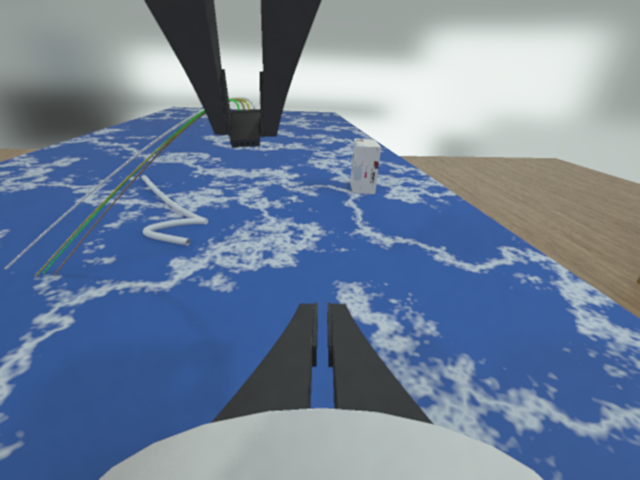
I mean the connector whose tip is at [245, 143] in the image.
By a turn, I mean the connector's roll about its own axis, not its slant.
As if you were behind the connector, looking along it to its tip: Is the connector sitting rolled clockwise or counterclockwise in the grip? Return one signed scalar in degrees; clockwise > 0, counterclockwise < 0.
+6.9
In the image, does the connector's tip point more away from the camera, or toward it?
Toward
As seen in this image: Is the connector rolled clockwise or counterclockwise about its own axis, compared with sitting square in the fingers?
Counterclockwise
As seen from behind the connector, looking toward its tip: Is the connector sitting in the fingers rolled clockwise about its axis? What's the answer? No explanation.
Yes
